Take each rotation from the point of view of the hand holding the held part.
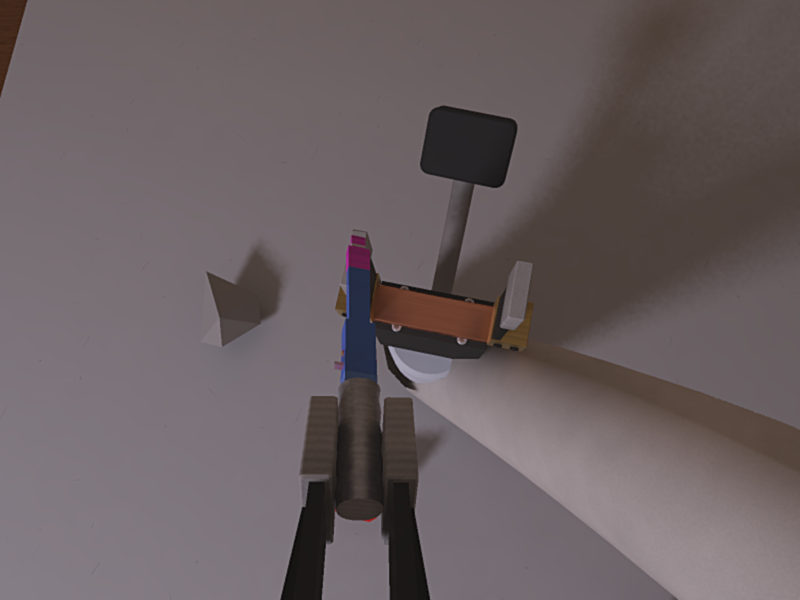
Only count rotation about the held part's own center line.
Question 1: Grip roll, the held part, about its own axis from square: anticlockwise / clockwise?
clockwise
